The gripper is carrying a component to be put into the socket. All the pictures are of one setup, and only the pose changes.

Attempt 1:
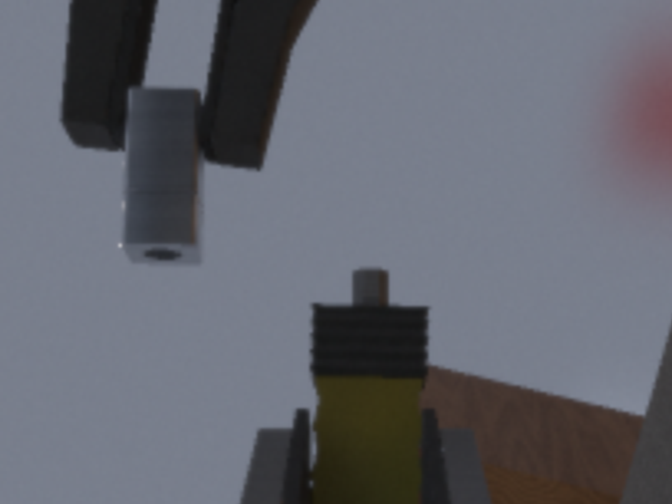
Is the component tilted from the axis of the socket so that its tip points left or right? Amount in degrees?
1° right
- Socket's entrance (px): (162, 254)
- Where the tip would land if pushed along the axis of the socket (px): (371, 258)

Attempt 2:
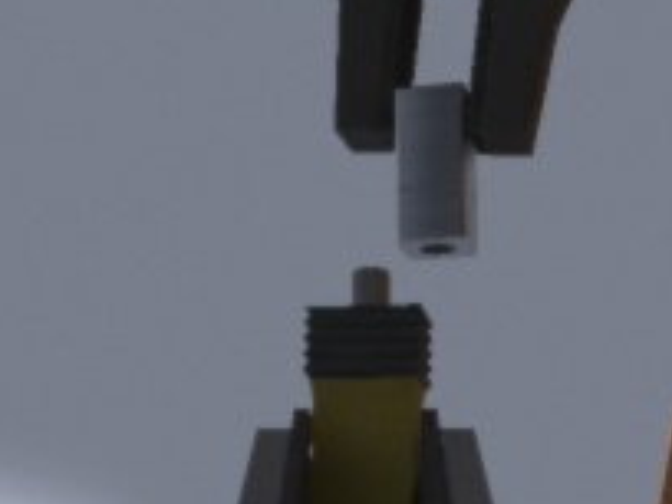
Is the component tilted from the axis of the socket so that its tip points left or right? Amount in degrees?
1° right
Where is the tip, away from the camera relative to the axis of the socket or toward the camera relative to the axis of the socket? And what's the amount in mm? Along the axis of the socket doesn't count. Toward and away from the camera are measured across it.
1 mm toward
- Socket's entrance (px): (437, 249)
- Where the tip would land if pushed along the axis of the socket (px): (371, 247)

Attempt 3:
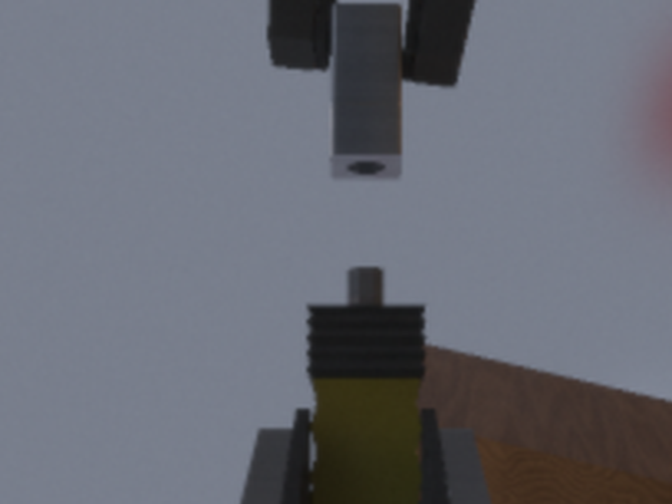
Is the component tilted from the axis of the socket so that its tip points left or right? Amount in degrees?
0°
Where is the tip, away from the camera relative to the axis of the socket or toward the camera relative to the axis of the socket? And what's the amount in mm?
0 mm
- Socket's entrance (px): (366, 167)
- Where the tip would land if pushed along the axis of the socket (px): (366, 167)

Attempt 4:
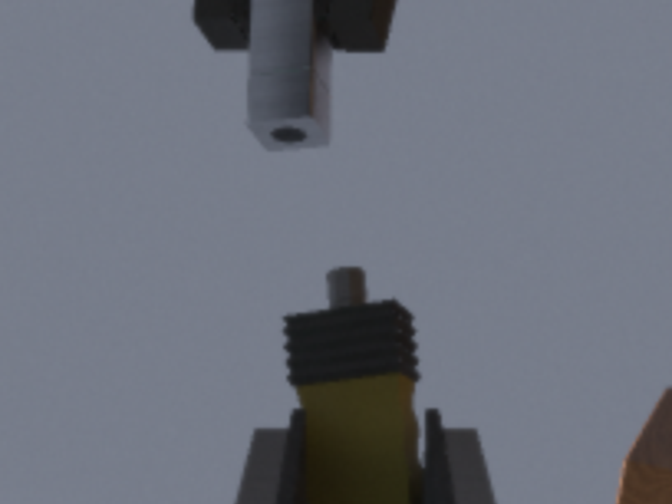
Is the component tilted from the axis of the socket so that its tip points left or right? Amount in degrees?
6° left
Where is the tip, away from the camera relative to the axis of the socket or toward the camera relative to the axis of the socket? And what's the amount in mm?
3 mm toward
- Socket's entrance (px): (288, 135)
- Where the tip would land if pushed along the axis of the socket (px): (347, 129)

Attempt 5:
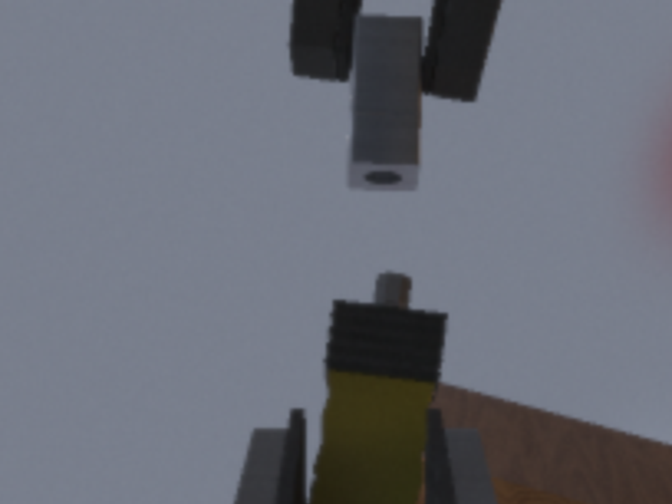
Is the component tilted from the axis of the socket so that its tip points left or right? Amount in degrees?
5° right
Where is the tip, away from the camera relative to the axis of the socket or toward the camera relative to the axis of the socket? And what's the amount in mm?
4 mm away
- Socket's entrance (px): (382, 177)
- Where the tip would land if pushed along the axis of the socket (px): (397, 187)

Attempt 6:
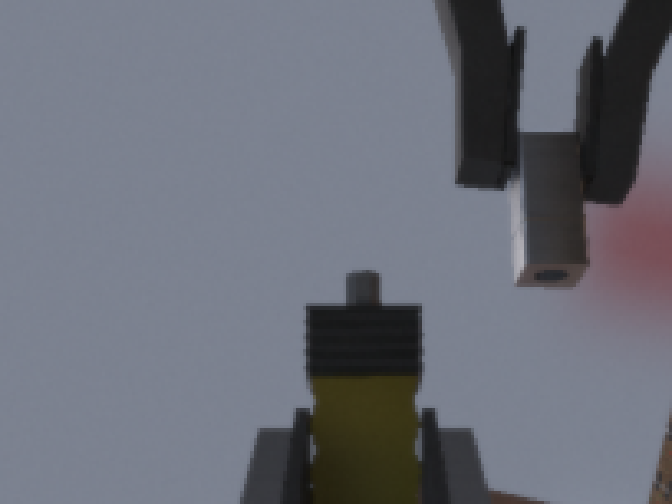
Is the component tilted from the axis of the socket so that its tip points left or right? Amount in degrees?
0°
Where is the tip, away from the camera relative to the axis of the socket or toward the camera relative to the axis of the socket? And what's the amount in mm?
19 mm toward
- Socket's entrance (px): (550, 276)
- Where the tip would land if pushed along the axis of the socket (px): (362, 240)
